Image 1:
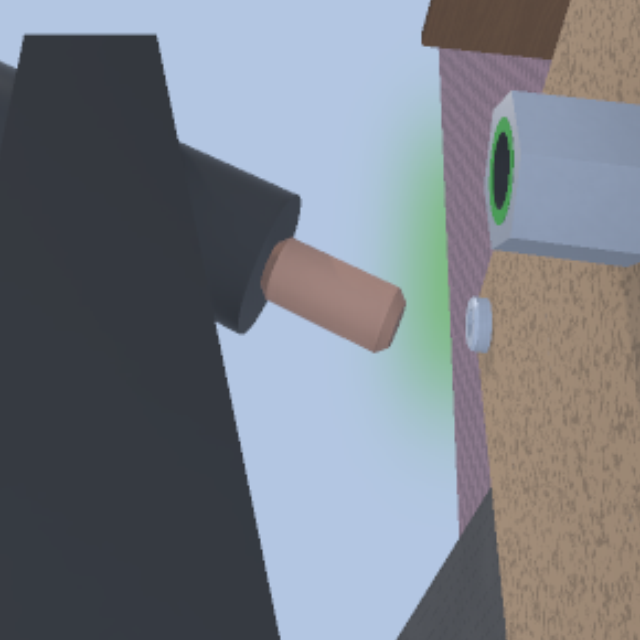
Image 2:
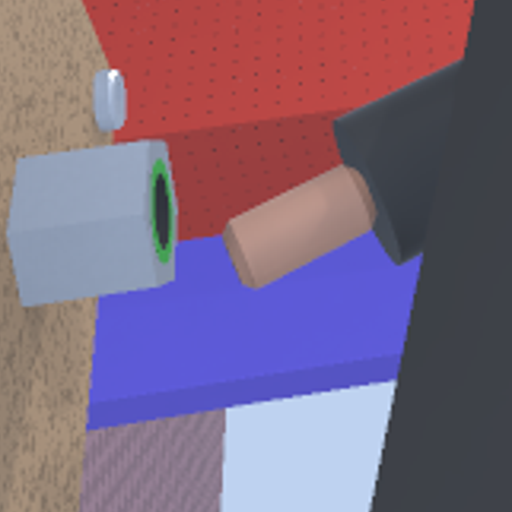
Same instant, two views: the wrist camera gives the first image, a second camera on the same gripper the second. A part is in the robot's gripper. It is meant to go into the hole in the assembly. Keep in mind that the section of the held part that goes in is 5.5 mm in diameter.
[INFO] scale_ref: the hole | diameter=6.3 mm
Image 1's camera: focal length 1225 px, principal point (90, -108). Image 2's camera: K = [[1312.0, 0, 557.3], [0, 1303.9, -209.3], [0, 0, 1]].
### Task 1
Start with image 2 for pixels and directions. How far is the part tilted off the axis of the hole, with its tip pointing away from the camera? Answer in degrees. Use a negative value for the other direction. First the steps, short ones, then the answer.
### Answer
If it were straight, the part would be seen about 81° from end-on
It's seen about 92° from end-on
Its back end leans 92 - 81 = 11° away from the camera, so its tip points toward the camera
Final answer: -11
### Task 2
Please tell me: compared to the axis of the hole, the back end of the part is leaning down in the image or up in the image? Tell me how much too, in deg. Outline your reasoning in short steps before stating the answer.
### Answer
Tip at (231, 260)
10 mm back along its center line: (354, 198)
If it were straight, that would be at (365, 240)
The difference has a component of 43.3 px up in the image
At about 13.54 px/mm, that's 43.3 / 13.54 = 3.2 mm
Its back end leans asin(3.2 / 10) = 19° that way, so its tip points down in the image
Final answer: 19° up
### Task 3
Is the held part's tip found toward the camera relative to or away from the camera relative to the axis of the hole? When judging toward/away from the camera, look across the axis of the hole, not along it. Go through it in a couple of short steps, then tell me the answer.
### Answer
Image 2: tip at (231, 260), hole at (161, 211)
Image 1: tip at (397, 325), hole at (501, 170)
Let g be the gap along the axis, d the offset away from image 2's camera, and s the offset downward in image 2
s ≈ 4.5 mm
In image 2 it looks 4.8 mm out along the axis: 0.98 g + 0.2 d = 4.8
In image 1 it looks 13.0 mm across the axis (down is positive): -0.95 d + 0.32 s = 13.0
Solving: g = 7.4 mm, d = -12.2 mm
Final answer: toward
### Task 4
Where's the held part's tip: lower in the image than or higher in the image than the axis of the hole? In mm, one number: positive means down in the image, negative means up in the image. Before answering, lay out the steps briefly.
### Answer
Tip at (231, 260), hole at (161, 211)
Gap along the axis ≈ 7.4 mm
Pushed straight in, it lands at (130, 275)
Its miss has a component of 59.4 px down in the image
Scale that way ≈ 13.15 px/mm
Offset = 59.4 / 13.15 = 4.5 mm
Final answer: 4.5
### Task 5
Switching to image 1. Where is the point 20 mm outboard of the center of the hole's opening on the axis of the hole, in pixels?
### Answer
(253, 140)
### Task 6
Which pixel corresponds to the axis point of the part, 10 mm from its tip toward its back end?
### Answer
(281, 269)
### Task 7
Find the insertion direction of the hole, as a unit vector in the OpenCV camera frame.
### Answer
[0.99, 0.09, -0.13]
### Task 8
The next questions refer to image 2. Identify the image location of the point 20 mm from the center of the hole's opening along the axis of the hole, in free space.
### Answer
(399, 176)
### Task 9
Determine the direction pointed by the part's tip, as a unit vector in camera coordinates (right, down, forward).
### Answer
[-0.86, 0.35, -0.38]
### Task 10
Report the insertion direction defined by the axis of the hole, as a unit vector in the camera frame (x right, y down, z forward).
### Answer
[-0.99, 0.11, -0.11]
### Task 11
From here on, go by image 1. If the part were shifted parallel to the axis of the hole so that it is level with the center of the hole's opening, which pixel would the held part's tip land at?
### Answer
(493, 338)
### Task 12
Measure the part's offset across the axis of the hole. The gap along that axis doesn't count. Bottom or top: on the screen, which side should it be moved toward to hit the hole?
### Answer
top
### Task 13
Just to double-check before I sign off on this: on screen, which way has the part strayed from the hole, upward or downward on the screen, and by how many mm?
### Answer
Downward, 13.0 mm
